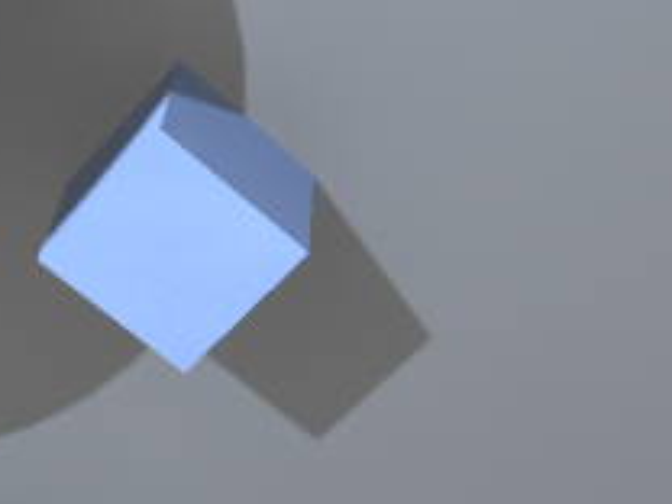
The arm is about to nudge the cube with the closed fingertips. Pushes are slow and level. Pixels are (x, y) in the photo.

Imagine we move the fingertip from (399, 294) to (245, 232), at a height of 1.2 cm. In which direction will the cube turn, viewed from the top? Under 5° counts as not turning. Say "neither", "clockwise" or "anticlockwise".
neither

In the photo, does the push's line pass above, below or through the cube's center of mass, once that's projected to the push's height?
Through it

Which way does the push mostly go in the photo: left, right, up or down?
left
